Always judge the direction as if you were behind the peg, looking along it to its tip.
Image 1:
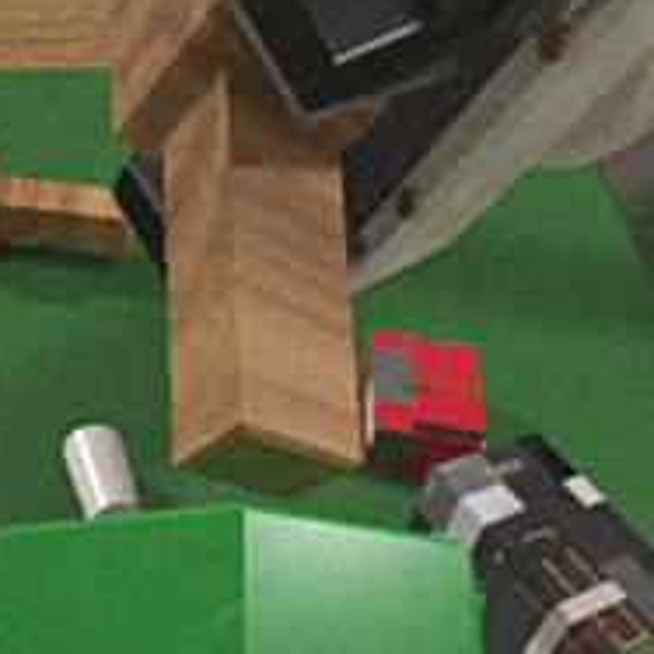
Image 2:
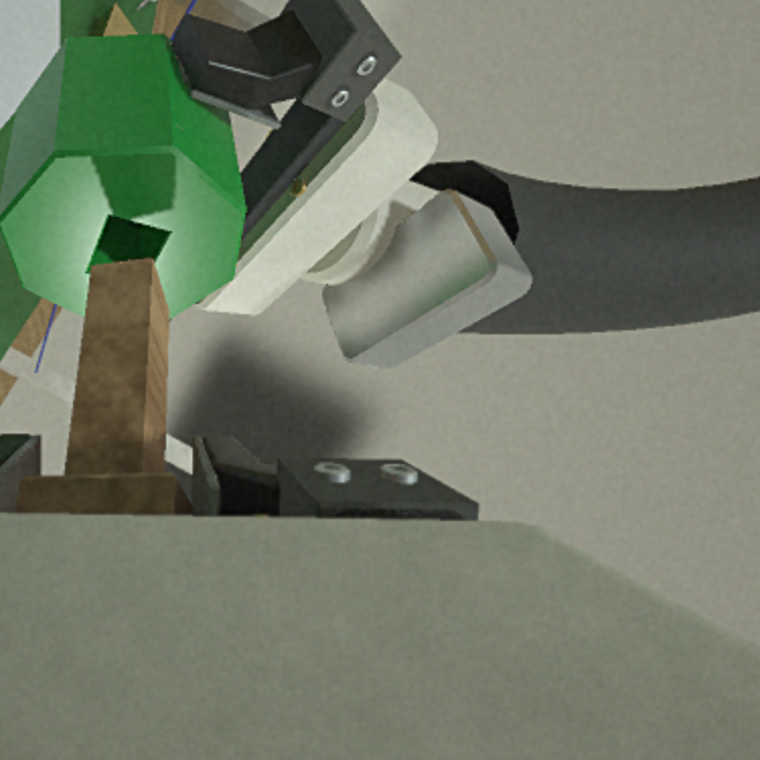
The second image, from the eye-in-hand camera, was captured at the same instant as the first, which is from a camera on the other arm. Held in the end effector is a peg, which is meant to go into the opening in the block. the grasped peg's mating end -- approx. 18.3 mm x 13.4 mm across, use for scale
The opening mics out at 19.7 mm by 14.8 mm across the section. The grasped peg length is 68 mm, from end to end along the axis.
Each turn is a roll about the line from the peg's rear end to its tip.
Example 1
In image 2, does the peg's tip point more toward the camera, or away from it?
away

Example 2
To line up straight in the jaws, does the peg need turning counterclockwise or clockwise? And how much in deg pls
clockwise, 12.8 deg

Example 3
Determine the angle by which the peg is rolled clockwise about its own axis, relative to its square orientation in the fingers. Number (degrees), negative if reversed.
-12.8
